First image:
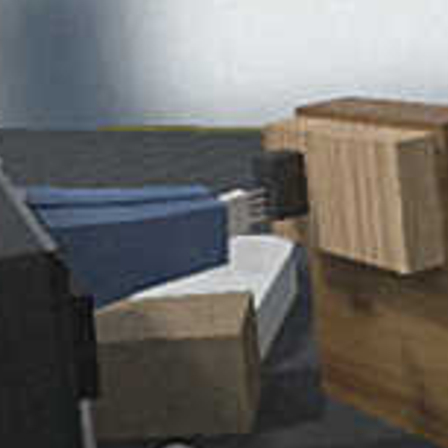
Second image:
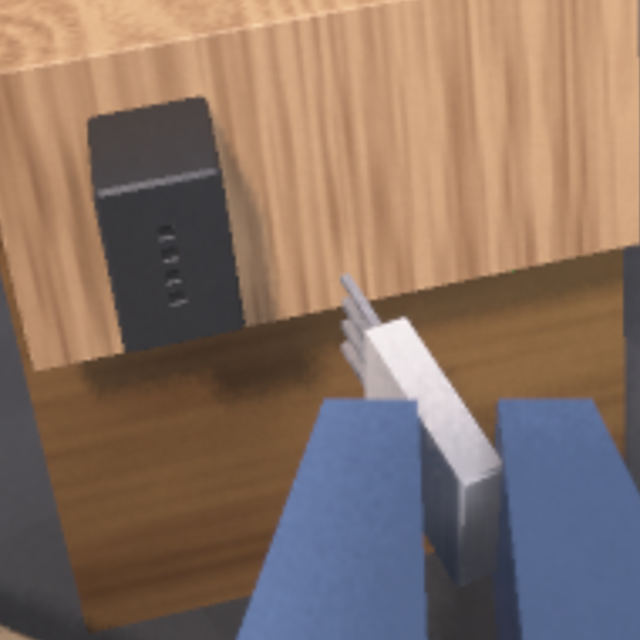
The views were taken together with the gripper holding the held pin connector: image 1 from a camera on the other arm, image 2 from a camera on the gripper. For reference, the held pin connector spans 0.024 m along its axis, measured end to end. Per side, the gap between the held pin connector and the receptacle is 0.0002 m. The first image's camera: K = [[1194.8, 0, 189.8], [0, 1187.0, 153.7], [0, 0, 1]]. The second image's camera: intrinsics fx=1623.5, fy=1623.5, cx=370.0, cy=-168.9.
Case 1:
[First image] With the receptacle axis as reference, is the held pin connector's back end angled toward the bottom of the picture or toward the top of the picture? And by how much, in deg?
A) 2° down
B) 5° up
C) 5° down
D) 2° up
C

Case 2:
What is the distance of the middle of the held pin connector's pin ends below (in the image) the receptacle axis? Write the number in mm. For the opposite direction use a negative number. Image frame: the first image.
4.2

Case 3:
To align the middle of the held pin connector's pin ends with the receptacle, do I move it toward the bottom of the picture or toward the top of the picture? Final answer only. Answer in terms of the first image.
up

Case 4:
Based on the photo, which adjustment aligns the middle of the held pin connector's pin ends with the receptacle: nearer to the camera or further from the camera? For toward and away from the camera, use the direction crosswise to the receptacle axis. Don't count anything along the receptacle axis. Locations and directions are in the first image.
further

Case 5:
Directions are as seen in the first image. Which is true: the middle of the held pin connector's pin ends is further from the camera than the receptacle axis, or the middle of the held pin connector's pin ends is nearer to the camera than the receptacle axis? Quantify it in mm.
nearer, 13.2 mm

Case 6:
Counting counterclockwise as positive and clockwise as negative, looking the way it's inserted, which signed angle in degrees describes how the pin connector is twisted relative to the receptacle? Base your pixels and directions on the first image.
-5°

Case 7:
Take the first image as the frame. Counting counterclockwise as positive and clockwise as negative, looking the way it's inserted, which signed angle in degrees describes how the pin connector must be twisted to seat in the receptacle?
5°

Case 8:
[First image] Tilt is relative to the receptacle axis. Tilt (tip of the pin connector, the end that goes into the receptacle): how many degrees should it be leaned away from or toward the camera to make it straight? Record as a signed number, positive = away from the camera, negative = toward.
-12°

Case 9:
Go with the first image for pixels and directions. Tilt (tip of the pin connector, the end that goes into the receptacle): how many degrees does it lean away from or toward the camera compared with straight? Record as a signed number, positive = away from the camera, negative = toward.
12°
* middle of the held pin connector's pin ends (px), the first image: (263, 203)
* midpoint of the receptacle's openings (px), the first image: (264, 188)
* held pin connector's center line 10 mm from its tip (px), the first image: (238, 212)
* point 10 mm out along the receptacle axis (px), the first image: (235, 195)
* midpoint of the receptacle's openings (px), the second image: (172, 265)
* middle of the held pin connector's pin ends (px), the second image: (345, 312)
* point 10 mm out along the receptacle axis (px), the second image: (183, 345)
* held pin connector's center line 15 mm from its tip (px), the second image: (423, 437)
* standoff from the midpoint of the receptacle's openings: 9.3 mm
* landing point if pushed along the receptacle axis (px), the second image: (325, 241)
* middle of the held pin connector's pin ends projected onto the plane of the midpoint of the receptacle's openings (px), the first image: (291, 196)

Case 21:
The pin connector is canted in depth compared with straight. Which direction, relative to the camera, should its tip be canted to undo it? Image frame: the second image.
Away from the camera

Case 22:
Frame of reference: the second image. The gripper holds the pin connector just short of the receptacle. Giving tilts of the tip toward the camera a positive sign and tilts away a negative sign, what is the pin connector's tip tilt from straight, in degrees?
+2°
